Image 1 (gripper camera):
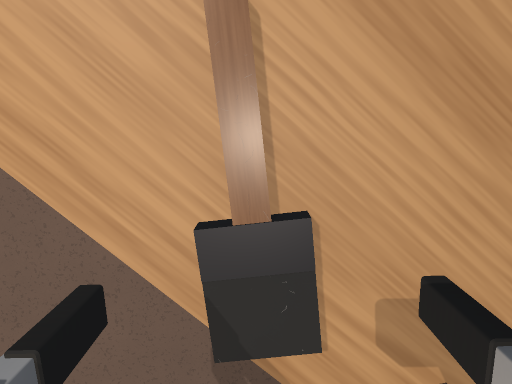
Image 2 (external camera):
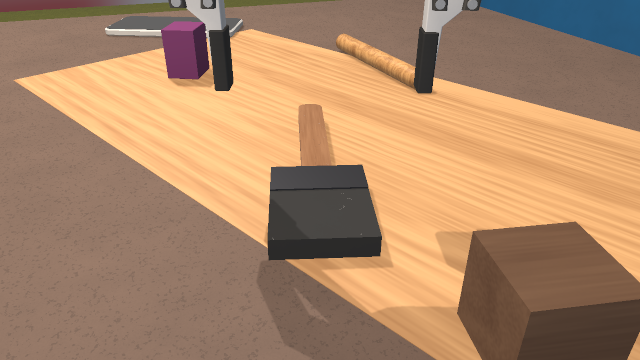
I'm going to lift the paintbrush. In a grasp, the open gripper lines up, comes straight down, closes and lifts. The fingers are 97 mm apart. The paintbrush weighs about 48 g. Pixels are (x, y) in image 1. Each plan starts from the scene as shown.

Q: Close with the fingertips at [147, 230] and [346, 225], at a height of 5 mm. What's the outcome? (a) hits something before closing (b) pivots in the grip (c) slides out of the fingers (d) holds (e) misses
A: d

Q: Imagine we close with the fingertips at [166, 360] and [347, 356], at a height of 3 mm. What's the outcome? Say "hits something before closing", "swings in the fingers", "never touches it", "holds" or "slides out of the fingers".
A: slides out of the fingers

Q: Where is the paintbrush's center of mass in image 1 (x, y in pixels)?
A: [253, 227]

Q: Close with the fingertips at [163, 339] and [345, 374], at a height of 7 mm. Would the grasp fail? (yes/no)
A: yes

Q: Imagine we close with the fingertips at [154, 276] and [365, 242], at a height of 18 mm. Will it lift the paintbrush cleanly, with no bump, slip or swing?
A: No.

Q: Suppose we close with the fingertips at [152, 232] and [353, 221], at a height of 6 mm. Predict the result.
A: It's held firmly, and lifts cleanly.

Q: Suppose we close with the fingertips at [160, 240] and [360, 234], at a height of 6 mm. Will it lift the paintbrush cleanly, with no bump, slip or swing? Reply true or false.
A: true

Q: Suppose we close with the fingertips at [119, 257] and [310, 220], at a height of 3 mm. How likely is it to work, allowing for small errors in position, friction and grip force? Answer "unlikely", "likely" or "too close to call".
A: too close to call

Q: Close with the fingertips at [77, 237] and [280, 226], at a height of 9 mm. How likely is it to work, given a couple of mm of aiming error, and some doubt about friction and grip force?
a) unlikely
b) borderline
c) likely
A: a
